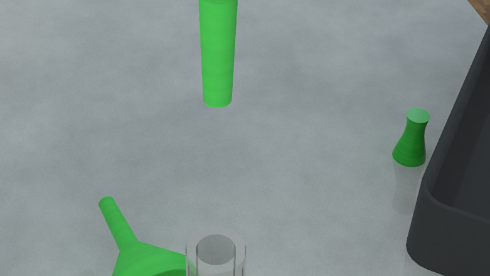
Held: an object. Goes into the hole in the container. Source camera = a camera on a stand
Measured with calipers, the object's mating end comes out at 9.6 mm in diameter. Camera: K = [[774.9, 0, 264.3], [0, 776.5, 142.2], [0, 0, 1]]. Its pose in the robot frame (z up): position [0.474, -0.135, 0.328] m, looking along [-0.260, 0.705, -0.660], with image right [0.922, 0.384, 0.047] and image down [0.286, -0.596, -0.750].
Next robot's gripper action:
It's lined up and straight, so slide it straight in.
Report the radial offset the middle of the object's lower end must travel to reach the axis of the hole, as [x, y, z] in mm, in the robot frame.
[0.3, -0.7, 0.0]
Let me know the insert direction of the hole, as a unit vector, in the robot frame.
[0.00, 0.00, -1.00]
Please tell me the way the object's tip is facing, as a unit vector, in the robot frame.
[0.00, 0.00, -1.00]
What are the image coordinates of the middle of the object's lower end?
[217, 98]
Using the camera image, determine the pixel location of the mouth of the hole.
[215, 249]
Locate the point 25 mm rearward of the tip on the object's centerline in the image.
[218, 18]
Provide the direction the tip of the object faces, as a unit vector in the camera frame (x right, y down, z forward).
[-0.05, 0.75, 0.66]
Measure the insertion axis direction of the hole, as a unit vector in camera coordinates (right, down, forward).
[-0.05, 0.75, 0.66]
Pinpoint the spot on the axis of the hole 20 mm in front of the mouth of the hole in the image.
[216, 205]
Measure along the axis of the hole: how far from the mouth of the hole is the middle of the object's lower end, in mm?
59.9 mm
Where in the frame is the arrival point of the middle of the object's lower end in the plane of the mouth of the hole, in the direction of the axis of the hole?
[216, 247]
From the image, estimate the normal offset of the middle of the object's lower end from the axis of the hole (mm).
0.8 mm
